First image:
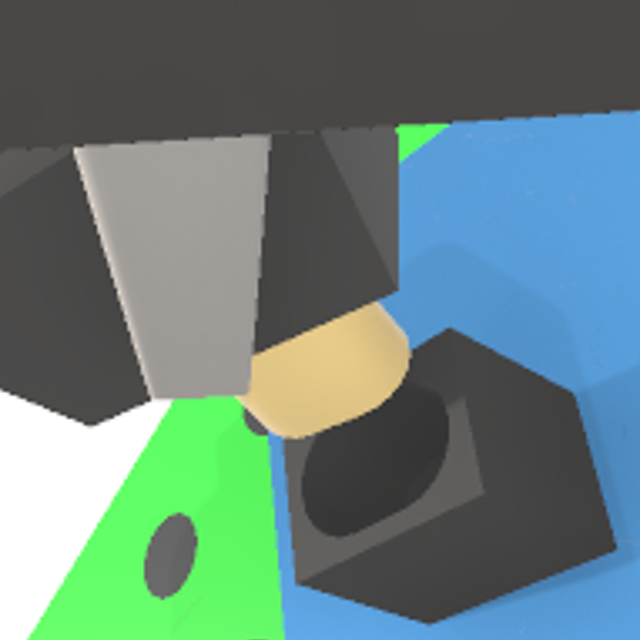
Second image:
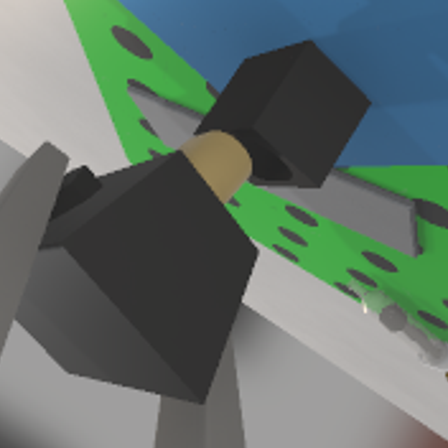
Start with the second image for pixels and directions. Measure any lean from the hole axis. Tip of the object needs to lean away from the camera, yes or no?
No

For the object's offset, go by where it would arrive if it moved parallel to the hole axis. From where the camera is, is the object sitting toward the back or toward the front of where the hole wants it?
front

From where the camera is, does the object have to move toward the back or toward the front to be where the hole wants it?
back

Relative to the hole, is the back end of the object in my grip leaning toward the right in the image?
No

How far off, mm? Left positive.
6.0 mm

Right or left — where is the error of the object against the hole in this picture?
Left

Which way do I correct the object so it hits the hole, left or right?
right
